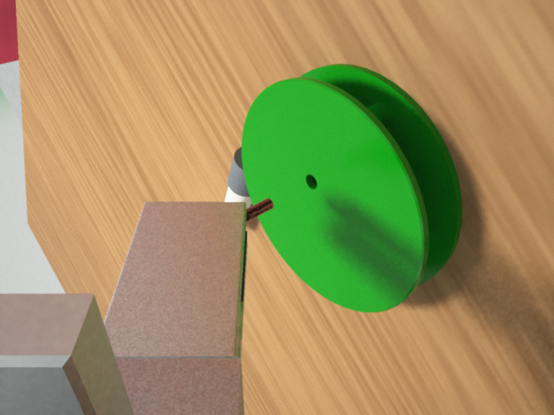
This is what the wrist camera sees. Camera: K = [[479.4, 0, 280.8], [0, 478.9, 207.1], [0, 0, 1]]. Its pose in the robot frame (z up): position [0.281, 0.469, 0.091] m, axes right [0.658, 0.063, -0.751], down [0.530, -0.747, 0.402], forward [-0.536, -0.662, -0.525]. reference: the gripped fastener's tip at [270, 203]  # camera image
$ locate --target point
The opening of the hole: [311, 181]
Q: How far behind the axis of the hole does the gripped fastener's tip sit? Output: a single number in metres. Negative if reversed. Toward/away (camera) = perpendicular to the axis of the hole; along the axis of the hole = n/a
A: -0.001

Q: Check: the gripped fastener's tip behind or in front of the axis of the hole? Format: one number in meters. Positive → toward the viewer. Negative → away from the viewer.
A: +0.001

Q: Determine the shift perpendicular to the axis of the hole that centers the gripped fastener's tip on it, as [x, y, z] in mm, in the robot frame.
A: [-0.3, -0.5, 0.0]

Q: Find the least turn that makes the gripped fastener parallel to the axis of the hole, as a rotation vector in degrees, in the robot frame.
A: [-1, 0, 0]

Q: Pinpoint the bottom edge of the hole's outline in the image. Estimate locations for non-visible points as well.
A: [315, 189]

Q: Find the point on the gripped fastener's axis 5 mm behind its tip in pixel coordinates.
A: [254, 211]

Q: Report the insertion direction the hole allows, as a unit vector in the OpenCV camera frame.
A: [0.75, -0.40, 0.52]

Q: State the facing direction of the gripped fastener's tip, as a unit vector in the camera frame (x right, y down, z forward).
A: [0.76, -0.40, 0.52]

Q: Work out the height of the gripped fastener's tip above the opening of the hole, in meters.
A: 0.015 m

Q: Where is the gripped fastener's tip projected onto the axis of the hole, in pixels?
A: [269, 203]

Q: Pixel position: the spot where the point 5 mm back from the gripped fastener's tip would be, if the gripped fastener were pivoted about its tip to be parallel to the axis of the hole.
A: [254, 211]

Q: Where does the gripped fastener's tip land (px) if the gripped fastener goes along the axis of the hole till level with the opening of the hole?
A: [312, 181]
